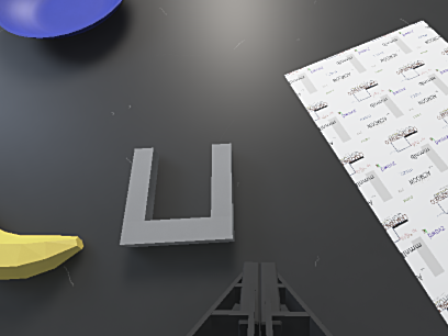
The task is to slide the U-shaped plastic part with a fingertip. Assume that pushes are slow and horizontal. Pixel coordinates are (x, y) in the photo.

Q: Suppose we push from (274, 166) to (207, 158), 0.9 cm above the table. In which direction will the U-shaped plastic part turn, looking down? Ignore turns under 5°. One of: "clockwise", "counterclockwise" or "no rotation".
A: counterclockwise
